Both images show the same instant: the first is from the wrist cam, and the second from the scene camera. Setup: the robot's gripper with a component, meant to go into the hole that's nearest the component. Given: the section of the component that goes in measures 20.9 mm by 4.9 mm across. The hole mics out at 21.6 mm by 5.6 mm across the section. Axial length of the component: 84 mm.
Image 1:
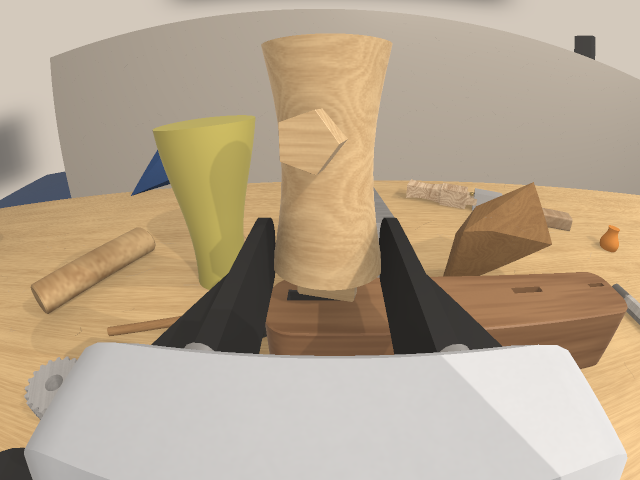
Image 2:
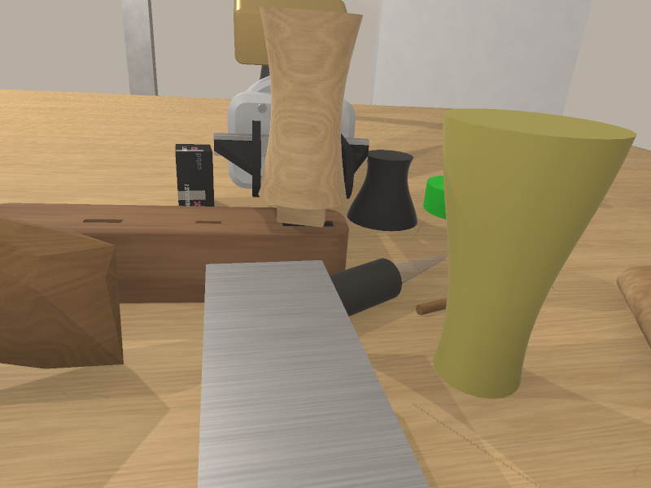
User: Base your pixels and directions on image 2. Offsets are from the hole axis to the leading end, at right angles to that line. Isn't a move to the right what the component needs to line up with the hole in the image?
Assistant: Yes

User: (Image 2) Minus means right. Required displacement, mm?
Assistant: -3.1 mm

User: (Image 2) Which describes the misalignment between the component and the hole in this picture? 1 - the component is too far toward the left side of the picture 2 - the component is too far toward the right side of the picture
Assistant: 1

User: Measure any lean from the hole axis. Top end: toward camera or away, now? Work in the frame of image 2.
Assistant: toward

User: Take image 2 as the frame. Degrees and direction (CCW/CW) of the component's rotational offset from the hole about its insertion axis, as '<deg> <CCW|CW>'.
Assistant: 15 CW

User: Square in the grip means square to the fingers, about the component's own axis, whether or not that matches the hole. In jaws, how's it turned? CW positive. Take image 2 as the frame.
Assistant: +15°
